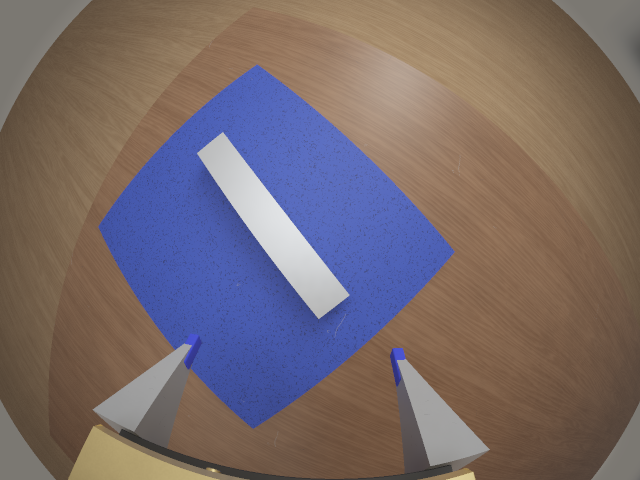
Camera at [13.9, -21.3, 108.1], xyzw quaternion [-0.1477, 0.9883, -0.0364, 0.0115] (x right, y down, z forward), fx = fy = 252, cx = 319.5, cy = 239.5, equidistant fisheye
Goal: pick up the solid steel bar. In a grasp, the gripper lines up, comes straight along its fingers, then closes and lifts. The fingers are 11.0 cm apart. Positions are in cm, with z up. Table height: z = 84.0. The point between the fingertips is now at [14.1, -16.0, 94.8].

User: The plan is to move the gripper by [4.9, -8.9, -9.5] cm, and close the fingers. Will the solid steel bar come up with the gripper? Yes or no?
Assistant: No
